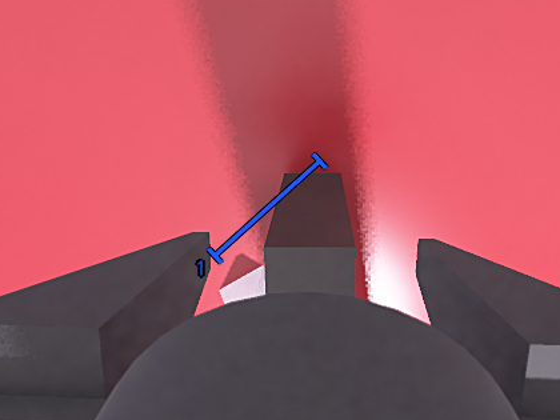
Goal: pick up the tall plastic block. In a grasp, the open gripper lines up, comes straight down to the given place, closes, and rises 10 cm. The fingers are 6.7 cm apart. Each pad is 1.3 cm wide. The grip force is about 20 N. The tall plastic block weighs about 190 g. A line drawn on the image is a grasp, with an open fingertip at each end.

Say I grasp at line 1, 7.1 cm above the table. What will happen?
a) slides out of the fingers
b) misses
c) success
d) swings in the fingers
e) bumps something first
a
